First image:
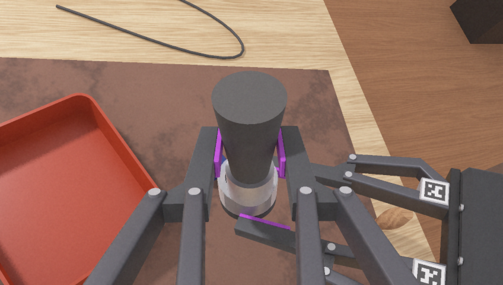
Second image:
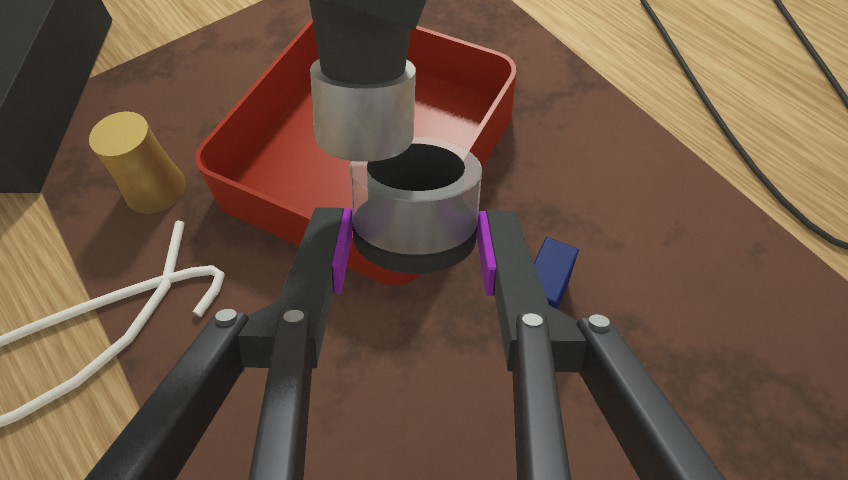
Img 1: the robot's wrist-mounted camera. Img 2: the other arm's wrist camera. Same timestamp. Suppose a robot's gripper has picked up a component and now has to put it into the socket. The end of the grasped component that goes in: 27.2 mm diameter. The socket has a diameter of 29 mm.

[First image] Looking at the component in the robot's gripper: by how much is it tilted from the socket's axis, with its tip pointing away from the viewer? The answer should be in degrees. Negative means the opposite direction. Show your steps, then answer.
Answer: If it were straight, the component would be seen about 32° from end-on
It's seen about 33° from end-on
Its tail end leans 33 - 32 = 1° away from the viewer, so its tip points toward the viewer
Answer: -1
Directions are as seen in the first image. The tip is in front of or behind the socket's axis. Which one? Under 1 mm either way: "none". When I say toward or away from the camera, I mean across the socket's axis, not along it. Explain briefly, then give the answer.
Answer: The first image: tip at (250, 187), socket at (247, 176)
The second image: tip at (364, 139), socket at (415, 165)
Let g be the gap along the axis, d the offset away from the first image's camera, and s the offset to the right in the first image
s ≈ 1.4 mm
In the first image it looks -6.8 mm out along the axis: 0.55 g + 0.83 d = -6.8
In the second image it looks 6.9 mm out along the axis: 0.88 g + 0.17 d - 0.45 s = 6.9
Solving: g = 11.6 mm, d = -15.9 mm
Answer: in front
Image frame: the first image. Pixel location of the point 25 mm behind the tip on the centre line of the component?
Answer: (249, 162)
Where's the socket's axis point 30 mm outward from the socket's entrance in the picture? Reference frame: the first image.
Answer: (247, 147)
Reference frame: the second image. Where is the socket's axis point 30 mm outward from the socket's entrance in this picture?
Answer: (417, 67)
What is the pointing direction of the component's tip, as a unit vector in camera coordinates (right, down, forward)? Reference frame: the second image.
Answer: [-0.04, 0.82, 0.57]
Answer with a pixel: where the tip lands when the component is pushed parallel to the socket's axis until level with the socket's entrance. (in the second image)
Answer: (365, 176)
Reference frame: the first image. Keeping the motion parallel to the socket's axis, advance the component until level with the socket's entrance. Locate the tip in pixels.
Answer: (250, 197)
